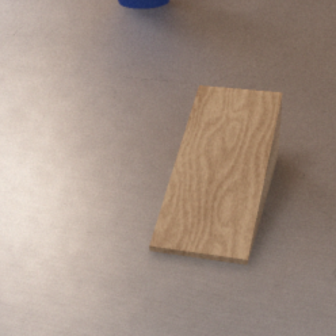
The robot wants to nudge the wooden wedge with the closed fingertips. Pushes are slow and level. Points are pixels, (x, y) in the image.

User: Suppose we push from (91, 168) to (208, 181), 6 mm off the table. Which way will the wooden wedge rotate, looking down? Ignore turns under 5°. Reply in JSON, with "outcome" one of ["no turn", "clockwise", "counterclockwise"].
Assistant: {"outcome": "counterclockwise"}
